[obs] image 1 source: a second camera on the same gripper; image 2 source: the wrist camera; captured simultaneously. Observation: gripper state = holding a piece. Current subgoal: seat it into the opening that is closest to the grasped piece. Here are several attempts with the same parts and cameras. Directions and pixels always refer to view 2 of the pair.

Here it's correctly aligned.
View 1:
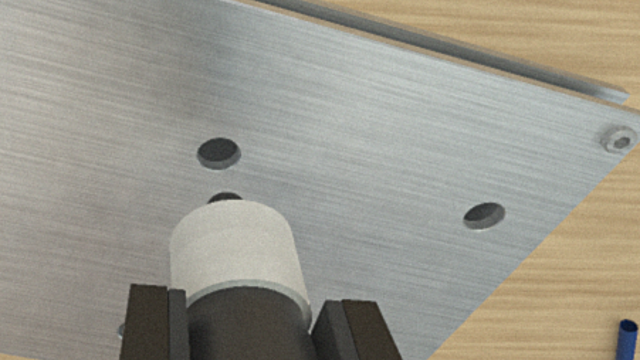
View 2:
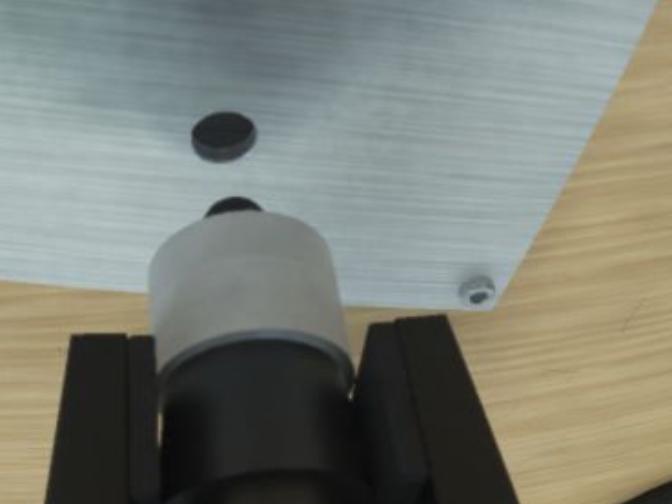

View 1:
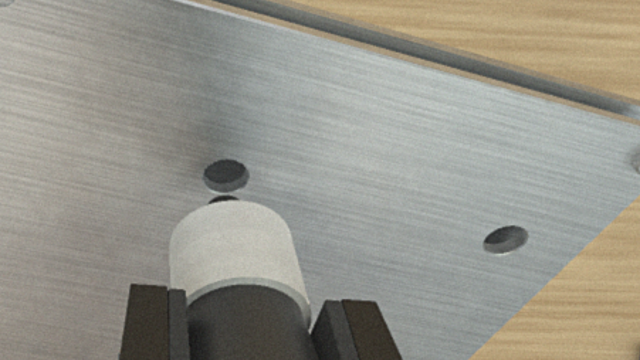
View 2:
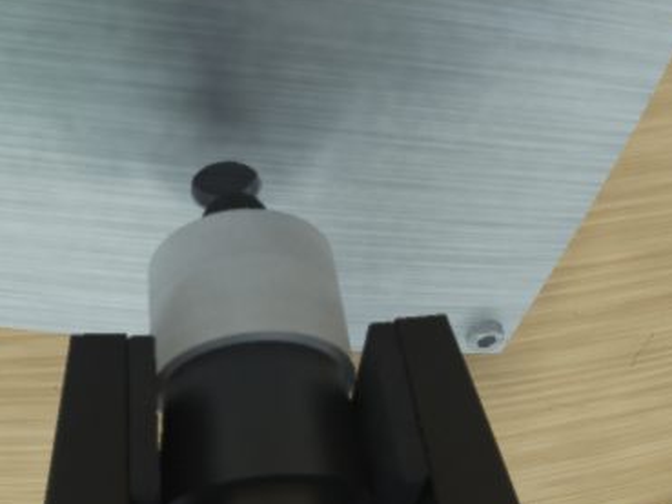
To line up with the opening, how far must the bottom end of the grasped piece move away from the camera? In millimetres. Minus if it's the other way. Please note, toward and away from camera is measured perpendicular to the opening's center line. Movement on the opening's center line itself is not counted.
2.0

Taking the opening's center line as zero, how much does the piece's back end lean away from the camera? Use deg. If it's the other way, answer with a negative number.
2.0

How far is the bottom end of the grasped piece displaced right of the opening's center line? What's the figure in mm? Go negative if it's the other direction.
0.7
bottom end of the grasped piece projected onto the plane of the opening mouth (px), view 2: (229,175)
